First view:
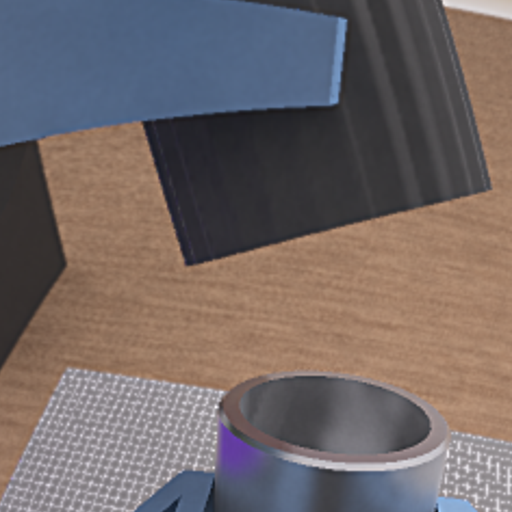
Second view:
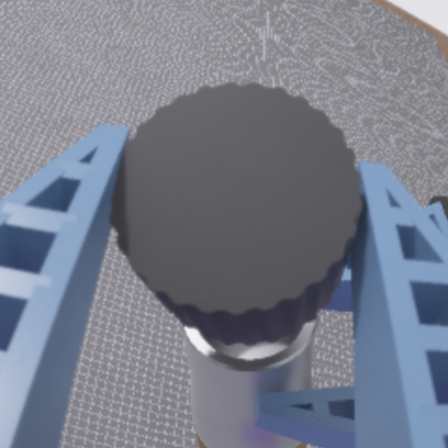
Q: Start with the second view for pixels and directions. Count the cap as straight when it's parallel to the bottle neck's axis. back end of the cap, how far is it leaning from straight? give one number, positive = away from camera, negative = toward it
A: -22°

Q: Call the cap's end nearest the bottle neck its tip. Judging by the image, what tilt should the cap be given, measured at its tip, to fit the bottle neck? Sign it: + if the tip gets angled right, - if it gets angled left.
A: -4°

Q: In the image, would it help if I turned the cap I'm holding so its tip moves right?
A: No

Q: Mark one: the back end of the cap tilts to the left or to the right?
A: left

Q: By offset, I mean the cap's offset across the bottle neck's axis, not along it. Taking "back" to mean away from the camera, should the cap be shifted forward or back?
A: back

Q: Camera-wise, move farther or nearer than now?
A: Farther

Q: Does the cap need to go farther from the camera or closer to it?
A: Farther from the camera, by 2.8 mm.
